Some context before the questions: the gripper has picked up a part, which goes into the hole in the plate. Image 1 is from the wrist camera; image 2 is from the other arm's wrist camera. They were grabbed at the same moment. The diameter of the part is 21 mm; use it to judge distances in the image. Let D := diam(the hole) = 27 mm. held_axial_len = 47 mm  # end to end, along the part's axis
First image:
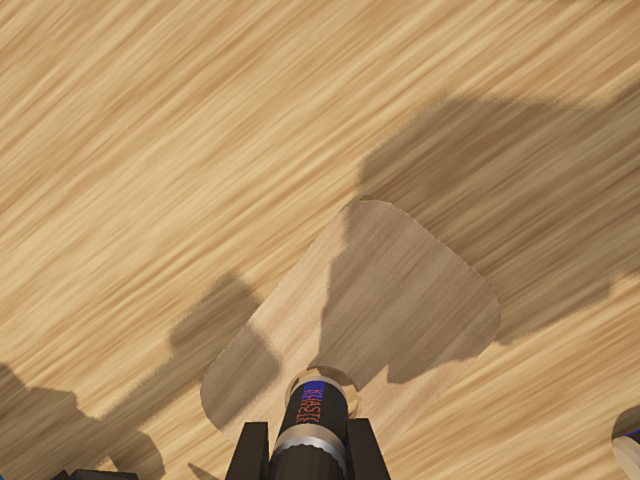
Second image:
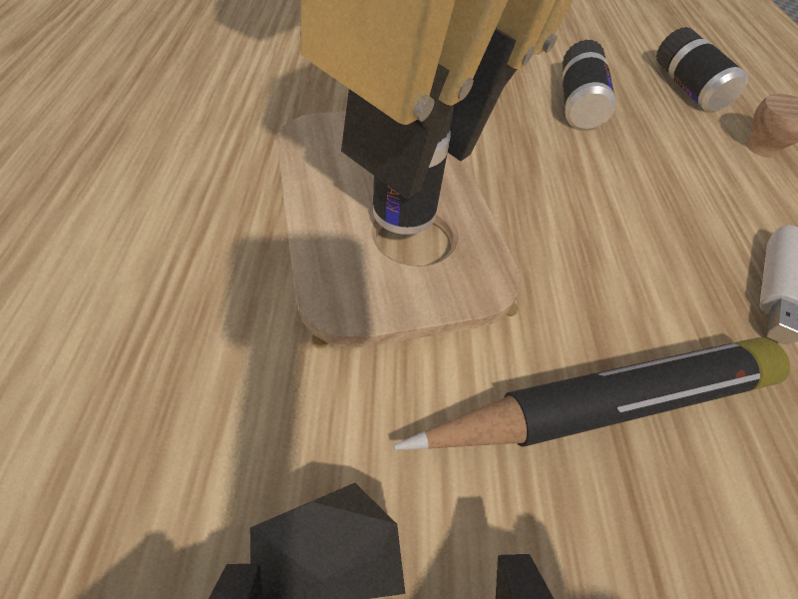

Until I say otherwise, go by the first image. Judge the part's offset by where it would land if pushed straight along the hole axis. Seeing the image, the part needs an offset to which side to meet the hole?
The right
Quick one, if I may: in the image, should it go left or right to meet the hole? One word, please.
right
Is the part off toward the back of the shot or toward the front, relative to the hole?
Toward the front
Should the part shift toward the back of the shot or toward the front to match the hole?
Toward the back
